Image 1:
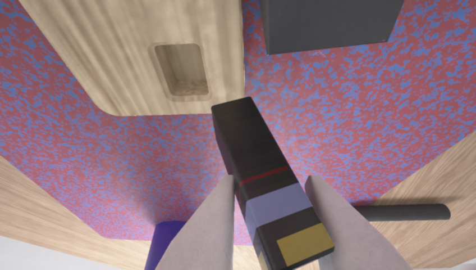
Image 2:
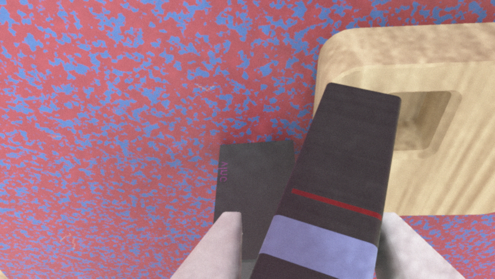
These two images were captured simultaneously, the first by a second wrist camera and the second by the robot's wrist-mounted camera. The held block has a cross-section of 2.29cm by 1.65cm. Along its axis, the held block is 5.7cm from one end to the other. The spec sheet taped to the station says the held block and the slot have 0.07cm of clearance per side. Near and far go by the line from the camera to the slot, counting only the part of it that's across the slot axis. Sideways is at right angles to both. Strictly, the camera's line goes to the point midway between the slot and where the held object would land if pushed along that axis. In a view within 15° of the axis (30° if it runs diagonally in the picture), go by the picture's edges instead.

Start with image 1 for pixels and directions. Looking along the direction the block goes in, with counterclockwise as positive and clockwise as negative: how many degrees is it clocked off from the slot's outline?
-2°

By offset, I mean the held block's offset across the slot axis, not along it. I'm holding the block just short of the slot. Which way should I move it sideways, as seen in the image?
Left.

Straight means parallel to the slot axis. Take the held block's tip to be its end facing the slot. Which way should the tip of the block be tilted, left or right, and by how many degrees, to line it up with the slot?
Right, 20 degrees

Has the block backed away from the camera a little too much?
Yes

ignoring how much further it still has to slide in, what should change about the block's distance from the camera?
make it closer

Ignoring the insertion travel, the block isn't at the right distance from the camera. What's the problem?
It's too far from the camera.
